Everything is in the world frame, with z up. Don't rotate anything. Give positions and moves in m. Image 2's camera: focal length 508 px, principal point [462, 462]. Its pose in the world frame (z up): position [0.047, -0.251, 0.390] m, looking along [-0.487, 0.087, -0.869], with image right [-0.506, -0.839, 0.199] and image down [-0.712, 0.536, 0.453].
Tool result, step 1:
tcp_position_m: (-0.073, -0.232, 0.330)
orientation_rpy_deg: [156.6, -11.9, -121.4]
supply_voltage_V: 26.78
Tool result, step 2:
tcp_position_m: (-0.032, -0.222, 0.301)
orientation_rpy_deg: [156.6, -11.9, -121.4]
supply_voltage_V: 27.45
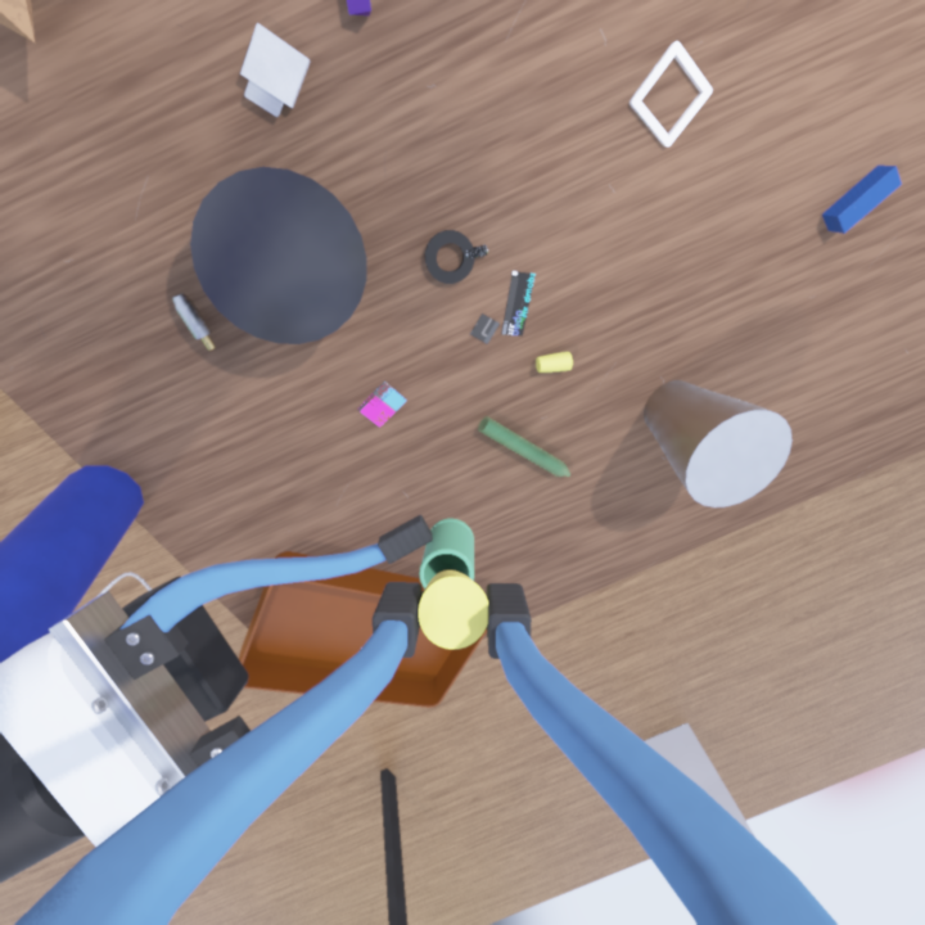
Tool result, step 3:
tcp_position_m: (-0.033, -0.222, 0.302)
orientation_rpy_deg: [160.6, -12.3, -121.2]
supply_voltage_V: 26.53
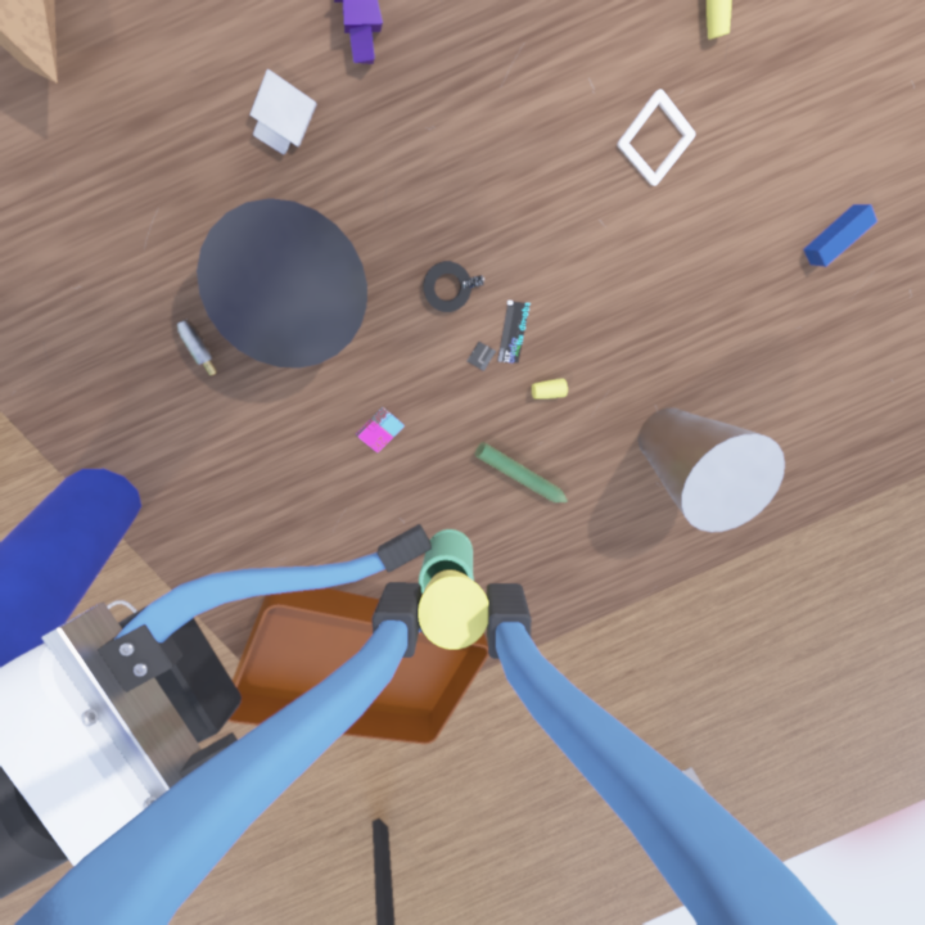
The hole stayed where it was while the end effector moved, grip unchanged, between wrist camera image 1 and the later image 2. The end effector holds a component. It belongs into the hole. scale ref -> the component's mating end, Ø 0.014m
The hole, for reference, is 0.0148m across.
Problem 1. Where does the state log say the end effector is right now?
(-0.033, -0.222, 0.302)

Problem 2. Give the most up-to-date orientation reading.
[160.6, -12.3, -121.2]

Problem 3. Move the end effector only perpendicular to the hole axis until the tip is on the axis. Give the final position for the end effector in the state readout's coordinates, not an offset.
(-0.038, -0.216, 0.304)

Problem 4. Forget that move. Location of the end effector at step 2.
(-0.032, -0.222, 0.301)
